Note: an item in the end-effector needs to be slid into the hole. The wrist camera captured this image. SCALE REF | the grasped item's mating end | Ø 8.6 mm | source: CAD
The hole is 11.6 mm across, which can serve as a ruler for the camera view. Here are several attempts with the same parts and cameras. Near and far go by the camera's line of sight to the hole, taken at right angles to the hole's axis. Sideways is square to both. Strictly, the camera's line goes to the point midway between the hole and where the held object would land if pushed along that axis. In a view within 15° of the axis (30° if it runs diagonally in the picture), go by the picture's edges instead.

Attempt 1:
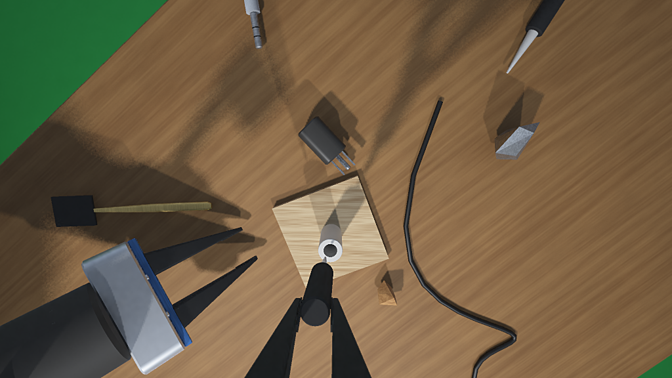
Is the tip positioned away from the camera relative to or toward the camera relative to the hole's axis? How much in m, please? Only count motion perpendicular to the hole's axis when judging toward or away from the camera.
Away, 0.0024 m
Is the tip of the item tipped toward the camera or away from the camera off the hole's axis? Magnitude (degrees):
Away, 6°
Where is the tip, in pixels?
[325, 257]
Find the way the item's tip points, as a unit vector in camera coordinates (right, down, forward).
[0.02, -0.05, 1.00]
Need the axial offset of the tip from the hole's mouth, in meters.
0.0104 m

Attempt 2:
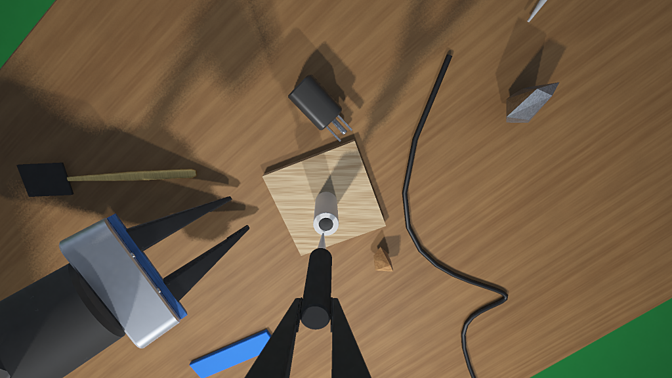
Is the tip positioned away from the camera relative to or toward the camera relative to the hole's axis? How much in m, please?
Away, 0.0076 m
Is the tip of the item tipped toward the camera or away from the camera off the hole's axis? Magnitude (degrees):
Away, 4°
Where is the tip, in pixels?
[323, 233]
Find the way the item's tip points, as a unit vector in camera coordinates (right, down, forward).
[0.00, -0.27, 0.96]
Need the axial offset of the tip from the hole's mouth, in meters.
0.0016 m

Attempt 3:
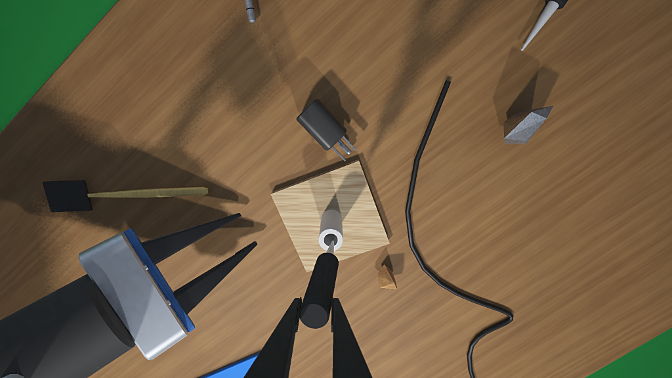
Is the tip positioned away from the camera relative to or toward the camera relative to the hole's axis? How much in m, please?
Toward, 0.0022 m
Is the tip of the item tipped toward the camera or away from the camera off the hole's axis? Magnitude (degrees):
Away, 4°
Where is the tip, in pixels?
[333, 241]
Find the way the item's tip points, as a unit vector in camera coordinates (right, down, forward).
[0.08, -0.20, 0.98]
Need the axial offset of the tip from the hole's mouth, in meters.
0.0072 m

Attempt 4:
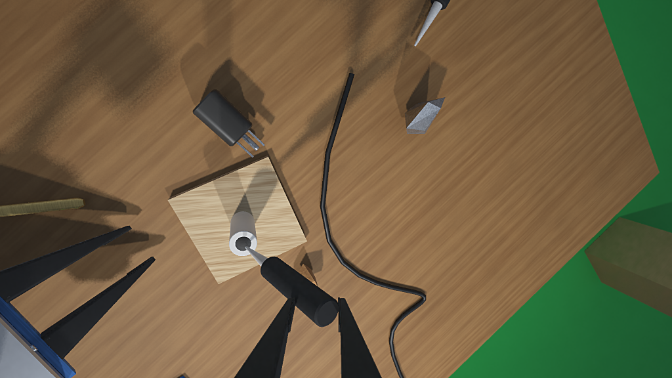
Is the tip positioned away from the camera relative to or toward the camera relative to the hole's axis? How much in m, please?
Away, 0.0017 m
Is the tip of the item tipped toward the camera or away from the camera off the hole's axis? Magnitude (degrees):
Away, 2°
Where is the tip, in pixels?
[246, 247]
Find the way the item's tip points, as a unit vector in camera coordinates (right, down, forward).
[-0.61, -0.19, 0.77]
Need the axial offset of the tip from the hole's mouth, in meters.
0.0031 m

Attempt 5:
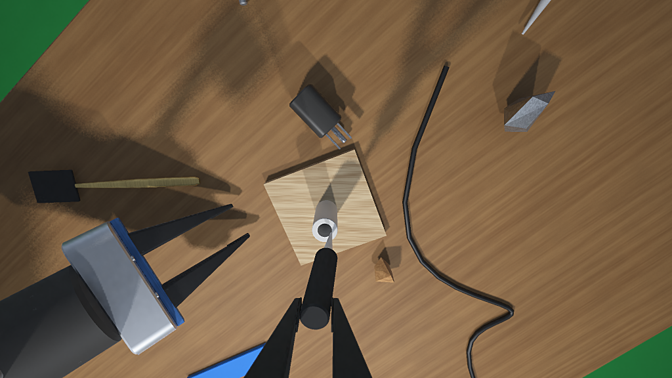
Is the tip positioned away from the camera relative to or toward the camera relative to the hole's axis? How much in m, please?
Away, 0.0021 m
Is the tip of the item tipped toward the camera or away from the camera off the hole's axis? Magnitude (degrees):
Toward, 1°
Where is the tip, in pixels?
[331, 233]
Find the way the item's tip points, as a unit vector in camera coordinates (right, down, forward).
[0.07, -0.28, 0.96]
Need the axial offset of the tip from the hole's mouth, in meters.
0.0004 m

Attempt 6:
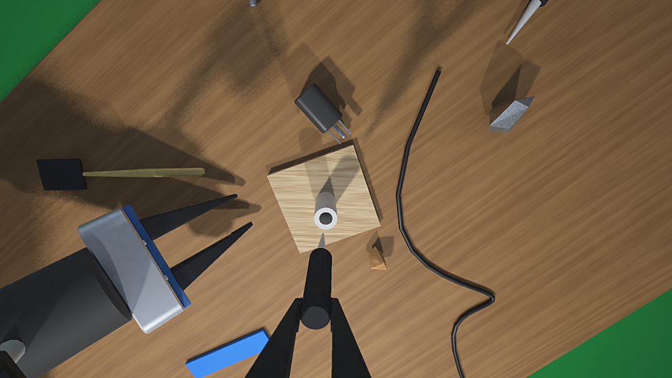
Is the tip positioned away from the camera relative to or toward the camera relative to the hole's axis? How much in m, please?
Away, 0.0044 m
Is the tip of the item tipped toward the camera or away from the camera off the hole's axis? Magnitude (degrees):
0°
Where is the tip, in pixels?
[323, 233]
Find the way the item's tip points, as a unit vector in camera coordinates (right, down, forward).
[0.00, -0.27, 0.96]
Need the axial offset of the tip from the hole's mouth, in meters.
0.0222 m

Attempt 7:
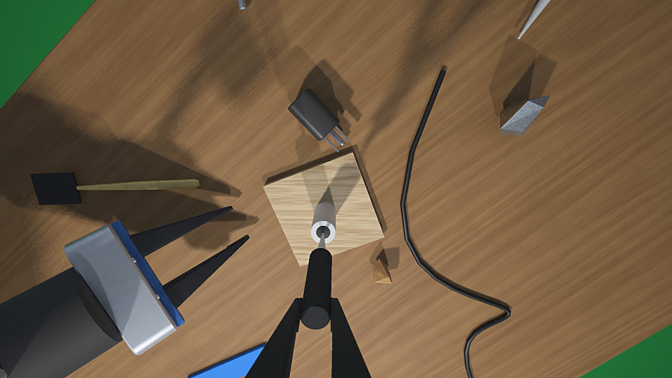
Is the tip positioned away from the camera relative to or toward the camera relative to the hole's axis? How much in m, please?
0.0000 m
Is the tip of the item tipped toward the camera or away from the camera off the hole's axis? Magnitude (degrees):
0°
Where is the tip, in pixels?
[323, 233]
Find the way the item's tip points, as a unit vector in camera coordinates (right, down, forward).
[0.00, -0.27, 0.96]
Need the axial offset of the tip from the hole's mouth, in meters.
0.0030 m

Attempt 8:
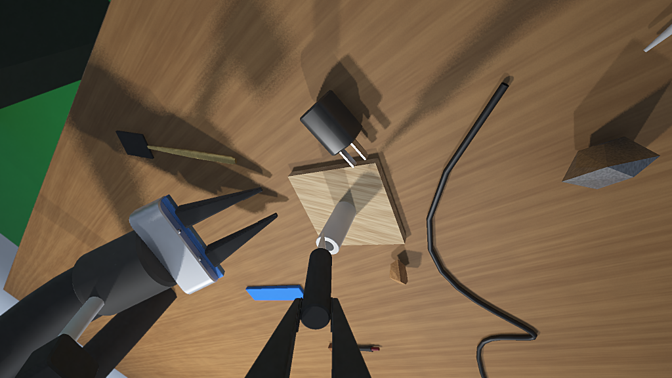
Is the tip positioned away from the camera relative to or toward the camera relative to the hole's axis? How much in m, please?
Toward, 0.0115 m
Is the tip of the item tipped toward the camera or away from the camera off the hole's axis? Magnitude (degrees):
Away, 29°
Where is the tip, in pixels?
[323, 233]
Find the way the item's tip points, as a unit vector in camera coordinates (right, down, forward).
[0.00, -0.27, 0.96]
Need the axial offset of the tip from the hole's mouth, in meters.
0.0006 m
